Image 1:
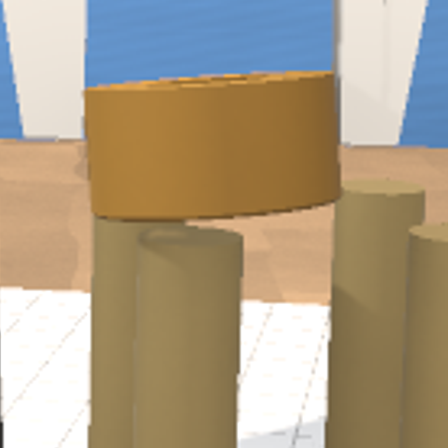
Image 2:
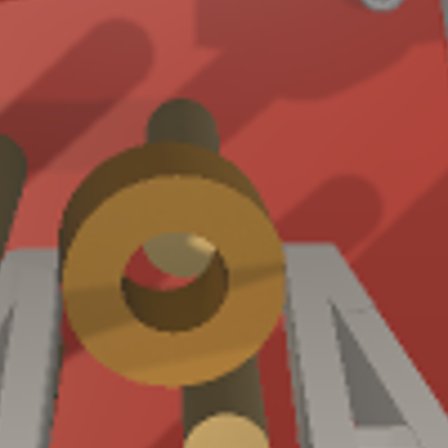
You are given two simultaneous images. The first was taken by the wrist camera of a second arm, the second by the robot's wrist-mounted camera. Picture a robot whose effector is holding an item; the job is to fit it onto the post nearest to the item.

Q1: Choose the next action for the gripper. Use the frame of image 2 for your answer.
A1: Swing the item's rear end 5 degrees to the left and 5 degrees toward the viewer, pivoting on its leading end. Move the item 1.7 mm to the right. Then slide it straight on.
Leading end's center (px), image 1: (217, 206)
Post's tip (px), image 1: (191, 235)
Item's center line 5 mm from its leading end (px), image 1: (211, 133)
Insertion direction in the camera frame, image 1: [-0.03, 0.99, 0.16]
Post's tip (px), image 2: (185, 234)
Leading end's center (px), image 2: (164, 242)
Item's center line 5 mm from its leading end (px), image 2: (170, 265)
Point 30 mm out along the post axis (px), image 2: (190, 361)
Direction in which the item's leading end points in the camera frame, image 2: [-0.06, -0.28, 0.96]
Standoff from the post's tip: 2.0 mm
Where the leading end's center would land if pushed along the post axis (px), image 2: (164, 235)
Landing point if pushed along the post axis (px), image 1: (216, 236)
